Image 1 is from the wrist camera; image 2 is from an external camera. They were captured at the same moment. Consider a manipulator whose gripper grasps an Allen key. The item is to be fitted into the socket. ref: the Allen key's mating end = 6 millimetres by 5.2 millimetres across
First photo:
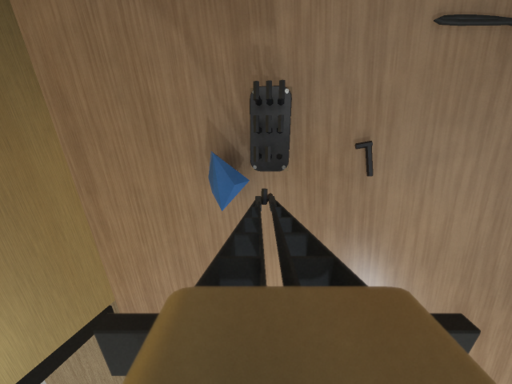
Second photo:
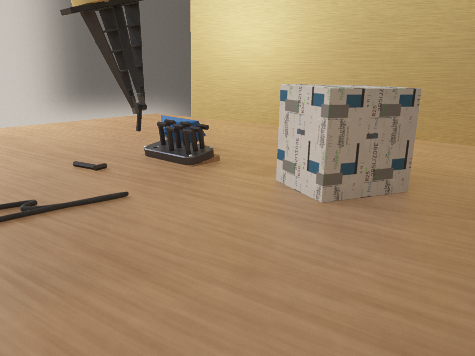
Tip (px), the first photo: (270, 195)
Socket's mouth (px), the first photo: (279, 156)
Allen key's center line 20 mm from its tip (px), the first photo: (266, 198)
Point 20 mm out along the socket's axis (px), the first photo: (279, 158)
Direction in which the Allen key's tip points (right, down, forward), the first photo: [0.26, -0.14, 0.96]
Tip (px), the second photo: (138, 130)
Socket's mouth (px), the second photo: (156, 147)
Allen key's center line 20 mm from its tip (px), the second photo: (139, 115)
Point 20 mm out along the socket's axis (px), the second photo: (153, 131)
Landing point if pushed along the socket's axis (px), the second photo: (140, 141)
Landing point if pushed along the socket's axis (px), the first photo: (270, 192)

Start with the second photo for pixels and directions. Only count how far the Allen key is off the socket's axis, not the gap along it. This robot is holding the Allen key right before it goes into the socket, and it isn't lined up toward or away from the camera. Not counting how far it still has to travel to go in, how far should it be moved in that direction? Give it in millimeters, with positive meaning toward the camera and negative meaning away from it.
+38.7 mm

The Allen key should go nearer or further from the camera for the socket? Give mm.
Nearer, 38.7 mm.

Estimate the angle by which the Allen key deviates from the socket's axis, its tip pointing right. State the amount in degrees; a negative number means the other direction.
-12

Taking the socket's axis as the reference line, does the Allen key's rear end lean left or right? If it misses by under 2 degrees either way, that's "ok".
Right

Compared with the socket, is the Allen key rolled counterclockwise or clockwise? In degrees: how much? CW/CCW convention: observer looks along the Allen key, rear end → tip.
Can't tell exactly from this view: probably between 24 degrees clockwise and 20 degrees counterclockwise. I'd look again from closer, or from another side.

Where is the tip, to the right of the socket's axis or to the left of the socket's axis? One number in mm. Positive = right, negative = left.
-18.3

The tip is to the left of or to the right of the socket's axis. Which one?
Left

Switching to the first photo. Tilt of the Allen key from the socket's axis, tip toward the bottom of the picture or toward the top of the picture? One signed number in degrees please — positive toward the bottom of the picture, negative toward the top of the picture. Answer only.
+8

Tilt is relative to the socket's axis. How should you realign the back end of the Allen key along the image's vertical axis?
Tilt it down
